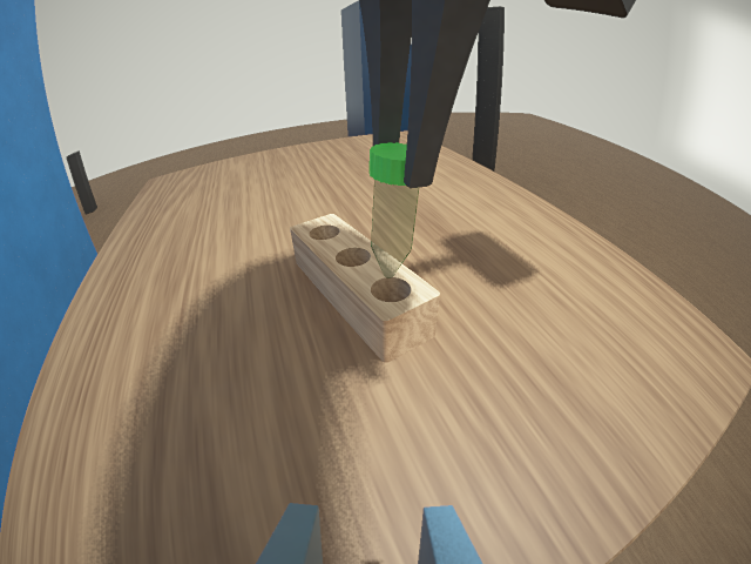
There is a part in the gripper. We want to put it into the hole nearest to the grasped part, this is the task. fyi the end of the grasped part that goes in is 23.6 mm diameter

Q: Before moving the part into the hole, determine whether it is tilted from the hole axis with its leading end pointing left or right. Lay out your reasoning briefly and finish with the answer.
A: Leading end at [388, 275]
50 mm back along its center line: [395, 201]
If it were straight, that would be at [387, 199]
The difference has a component of 7.8 px right
At about 1.87 px/mm, that's 7.8 / 1.87 = 4.2 mm
Its rear end leans asin(4.2 / 50) = 5° that way, so its leading end points left
Answer: Left
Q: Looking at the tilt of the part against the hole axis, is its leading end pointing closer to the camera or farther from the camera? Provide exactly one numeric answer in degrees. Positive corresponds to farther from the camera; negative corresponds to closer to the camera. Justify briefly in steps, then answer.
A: Leading end at [388, 275]
50 mm back along its center line: [395, 201]
If it were straight, that would be at [387, 199]
The difference has a component of 1.4 px closer to the camera
At about 0.73 px/mm, that's 1.4 / 0.73 = 1.9 mm
Its rear end leans asin(1.9 / 50) = 2° that way, so its leading end points farther from the camera
Answer: 2
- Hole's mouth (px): [390, 289]
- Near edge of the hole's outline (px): [391, 302]
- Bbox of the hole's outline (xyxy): [370, 277, 411, 302]
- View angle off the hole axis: 52 degrees
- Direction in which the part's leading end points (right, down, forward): [-0.05, 0.78, 0.63]
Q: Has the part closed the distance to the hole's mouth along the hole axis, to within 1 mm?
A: No
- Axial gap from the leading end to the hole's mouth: 11.0 mm
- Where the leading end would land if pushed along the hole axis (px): [388, 289]
